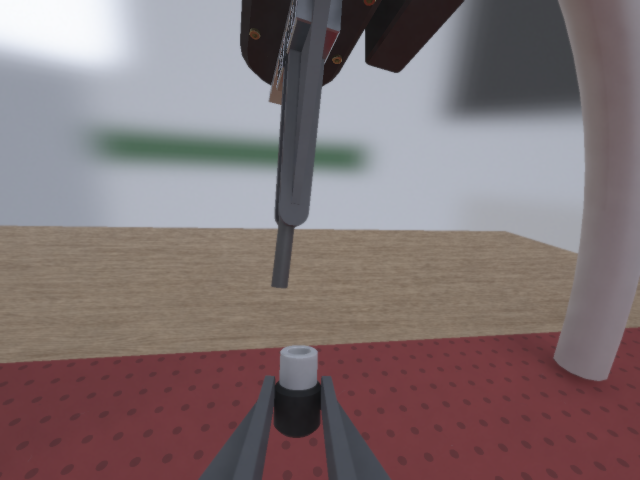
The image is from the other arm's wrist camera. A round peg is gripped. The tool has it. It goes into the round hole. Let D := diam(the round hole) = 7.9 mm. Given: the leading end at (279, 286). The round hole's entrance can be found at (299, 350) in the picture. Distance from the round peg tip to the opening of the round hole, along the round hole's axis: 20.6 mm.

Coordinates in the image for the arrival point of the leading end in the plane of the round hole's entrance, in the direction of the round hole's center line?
(277, 341)
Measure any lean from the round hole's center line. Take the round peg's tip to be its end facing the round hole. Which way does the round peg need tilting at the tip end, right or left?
Right
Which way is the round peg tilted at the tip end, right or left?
Left
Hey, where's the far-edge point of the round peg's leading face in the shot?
(279, 285)
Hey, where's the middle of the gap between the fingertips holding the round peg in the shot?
(289, 227)
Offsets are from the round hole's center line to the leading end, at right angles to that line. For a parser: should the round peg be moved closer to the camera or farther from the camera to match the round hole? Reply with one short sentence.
It should be moved closer to the camera.
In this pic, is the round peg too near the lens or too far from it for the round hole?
Too far
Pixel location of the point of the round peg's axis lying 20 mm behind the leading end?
(285, 235)
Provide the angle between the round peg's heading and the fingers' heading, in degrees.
4°
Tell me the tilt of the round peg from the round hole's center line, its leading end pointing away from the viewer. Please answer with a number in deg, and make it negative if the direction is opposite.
3
